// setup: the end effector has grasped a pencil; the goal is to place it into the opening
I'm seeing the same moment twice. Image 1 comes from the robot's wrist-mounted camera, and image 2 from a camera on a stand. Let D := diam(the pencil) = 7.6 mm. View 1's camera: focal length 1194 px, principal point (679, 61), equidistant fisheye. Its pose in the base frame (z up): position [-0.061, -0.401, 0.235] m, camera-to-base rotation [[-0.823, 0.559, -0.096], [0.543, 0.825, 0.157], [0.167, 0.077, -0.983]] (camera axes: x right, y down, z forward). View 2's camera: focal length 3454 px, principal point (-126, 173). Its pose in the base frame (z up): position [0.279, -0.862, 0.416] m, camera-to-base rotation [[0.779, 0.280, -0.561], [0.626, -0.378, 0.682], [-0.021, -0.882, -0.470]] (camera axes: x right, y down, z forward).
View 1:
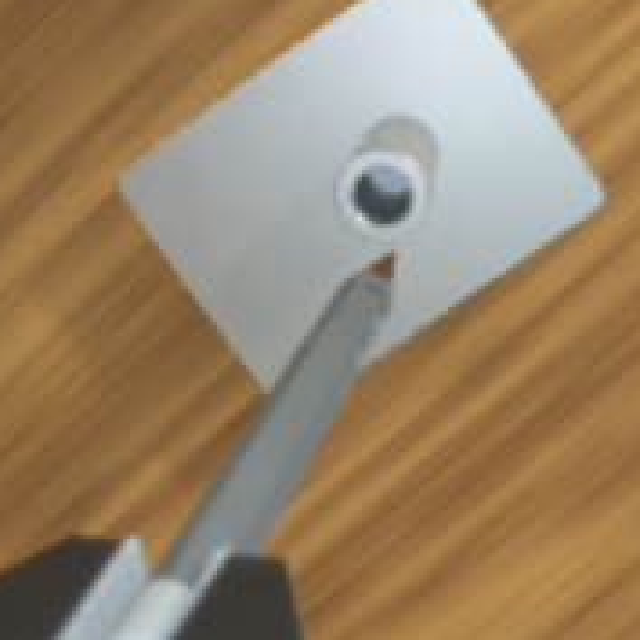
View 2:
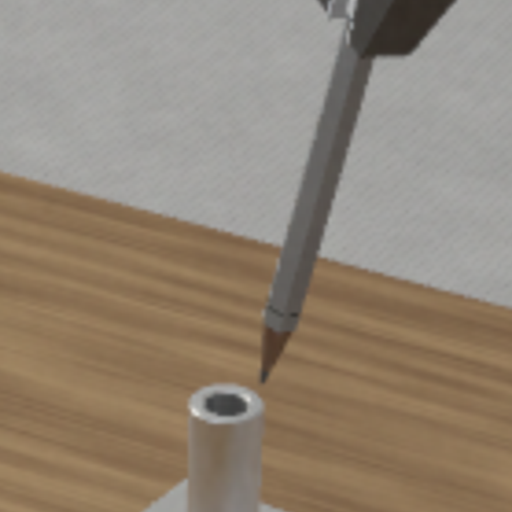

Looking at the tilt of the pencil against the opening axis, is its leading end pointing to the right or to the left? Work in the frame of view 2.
Left
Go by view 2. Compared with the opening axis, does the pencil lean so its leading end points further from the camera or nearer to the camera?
Further
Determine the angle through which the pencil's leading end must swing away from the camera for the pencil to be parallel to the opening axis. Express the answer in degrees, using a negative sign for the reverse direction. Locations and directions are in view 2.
-6
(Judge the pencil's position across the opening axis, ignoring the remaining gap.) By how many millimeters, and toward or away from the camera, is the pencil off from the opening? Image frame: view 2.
4.7 mm away from the camera.
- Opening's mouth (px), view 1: (381, 197)
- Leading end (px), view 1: (393, 253)
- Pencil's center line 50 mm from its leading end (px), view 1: (293, 417)
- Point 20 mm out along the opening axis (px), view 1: (369, 226)
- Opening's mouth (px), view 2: (226, 402)
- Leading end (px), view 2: (261, 383)
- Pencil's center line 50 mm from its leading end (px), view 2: (321, 175)
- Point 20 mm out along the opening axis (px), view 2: (229, 313)
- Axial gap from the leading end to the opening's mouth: 1.8 mm
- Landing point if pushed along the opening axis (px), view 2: (261, 391)
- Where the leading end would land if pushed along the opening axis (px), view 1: (394, 250)
